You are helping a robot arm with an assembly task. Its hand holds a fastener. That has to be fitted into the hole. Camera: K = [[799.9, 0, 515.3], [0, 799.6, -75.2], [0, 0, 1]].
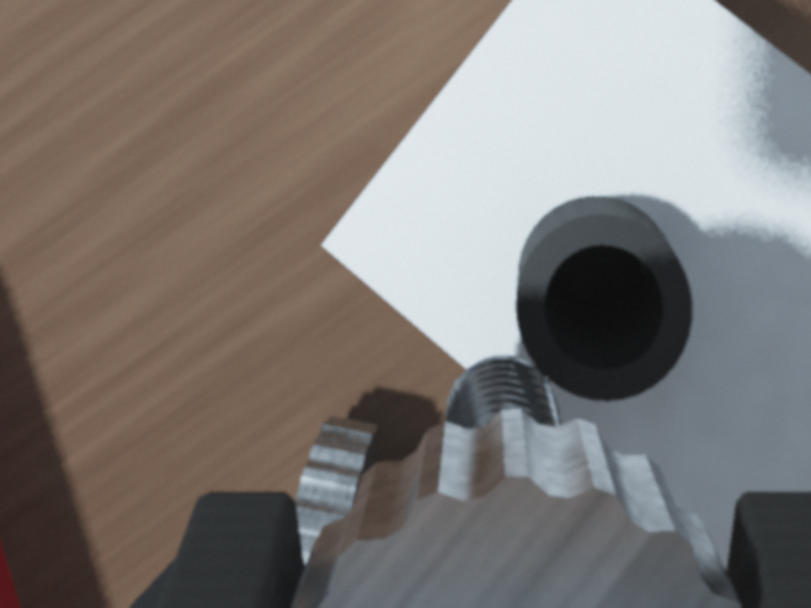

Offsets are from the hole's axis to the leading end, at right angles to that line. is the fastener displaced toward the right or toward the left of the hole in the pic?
toward the left
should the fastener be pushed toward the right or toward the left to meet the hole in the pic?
toward the right
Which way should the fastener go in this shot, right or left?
It should go right.
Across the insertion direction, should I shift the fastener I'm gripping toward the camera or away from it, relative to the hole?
I should shift it toward the camera.
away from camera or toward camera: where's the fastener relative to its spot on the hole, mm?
away from camera, 9.2 mm
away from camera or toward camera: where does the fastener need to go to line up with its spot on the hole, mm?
toward camera, 9.2 mm
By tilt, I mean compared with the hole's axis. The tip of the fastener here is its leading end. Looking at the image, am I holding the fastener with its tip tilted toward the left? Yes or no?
Yes
